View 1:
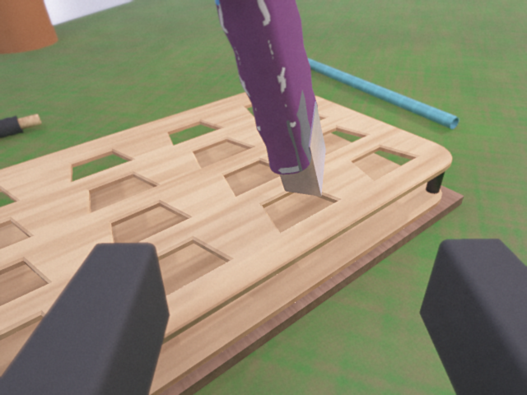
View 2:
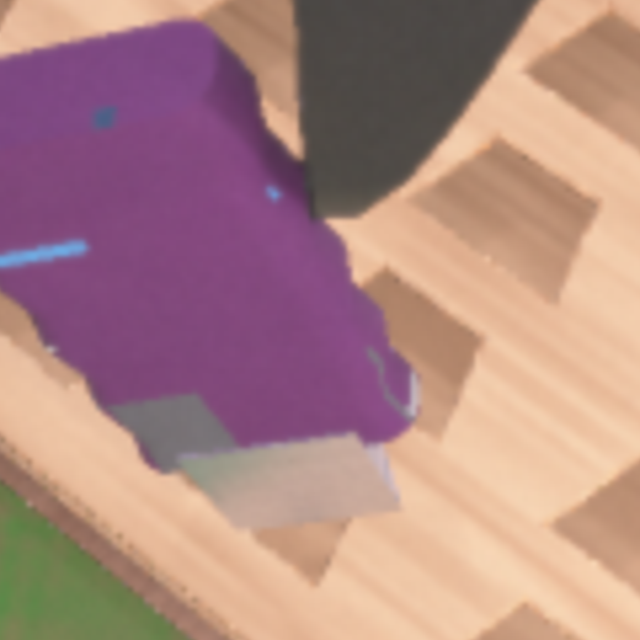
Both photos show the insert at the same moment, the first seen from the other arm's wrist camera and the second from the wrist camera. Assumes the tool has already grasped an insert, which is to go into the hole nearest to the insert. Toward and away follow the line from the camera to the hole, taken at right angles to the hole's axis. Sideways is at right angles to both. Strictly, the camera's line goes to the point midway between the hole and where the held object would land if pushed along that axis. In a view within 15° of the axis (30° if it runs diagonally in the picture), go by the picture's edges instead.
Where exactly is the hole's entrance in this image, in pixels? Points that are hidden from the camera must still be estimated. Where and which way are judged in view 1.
(295, 203)

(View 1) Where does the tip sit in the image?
(305, 174)

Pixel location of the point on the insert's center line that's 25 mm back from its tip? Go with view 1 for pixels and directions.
(287, 105)

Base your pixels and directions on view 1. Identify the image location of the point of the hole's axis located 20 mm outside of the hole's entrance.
(295, 145)

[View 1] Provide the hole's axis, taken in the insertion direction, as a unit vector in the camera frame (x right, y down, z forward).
[0.05, 0.80, 0.59]

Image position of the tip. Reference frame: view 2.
(321, 480)

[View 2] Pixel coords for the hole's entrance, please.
(277, 480)

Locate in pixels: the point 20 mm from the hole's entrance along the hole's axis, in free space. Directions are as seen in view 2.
(253, 426)

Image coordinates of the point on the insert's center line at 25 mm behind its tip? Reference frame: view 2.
(246, 372)

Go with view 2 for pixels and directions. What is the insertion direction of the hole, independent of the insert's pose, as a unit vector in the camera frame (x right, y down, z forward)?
[0.12, 0.31, 0.94]

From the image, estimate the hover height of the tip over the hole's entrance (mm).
6.8

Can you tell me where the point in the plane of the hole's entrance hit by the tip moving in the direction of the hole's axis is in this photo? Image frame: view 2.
(328, 497)

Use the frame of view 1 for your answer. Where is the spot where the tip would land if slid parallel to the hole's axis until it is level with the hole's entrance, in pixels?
(305, 193)

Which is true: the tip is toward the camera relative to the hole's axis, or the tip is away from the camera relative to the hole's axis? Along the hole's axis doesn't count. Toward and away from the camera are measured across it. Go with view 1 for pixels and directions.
Away

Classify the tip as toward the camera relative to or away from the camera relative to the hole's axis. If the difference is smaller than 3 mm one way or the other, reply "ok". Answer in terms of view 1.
Away

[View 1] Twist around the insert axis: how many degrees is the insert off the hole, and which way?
41.4°, counterclockwise

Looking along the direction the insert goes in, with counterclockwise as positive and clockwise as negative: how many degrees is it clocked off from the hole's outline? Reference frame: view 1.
41.4°

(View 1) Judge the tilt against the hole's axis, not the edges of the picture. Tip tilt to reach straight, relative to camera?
10.5° toward the camera.

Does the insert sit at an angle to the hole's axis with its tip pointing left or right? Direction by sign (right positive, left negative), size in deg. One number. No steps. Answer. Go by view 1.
11.6

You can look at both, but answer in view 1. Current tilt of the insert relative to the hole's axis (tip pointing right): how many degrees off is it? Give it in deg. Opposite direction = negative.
11.6
